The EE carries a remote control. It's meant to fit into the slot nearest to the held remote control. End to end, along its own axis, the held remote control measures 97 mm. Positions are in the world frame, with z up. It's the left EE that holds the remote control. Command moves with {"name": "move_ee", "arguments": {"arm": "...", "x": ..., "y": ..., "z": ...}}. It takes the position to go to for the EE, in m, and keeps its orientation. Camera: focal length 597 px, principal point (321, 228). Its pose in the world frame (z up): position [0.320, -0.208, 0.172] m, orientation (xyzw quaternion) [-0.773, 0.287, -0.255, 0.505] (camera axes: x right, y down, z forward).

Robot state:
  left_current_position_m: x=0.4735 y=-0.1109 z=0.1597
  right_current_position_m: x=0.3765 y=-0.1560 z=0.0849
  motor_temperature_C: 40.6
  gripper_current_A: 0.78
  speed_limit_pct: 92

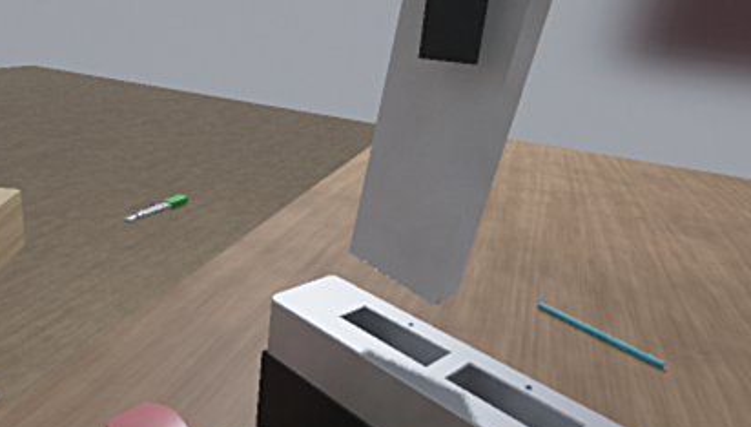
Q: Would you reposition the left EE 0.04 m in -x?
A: {"name": "move_ee", "arguments": {"arm": "left", "x": 0.4335, "y": -0.1109, "z": 0.1597}}

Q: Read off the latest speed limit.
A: 92%
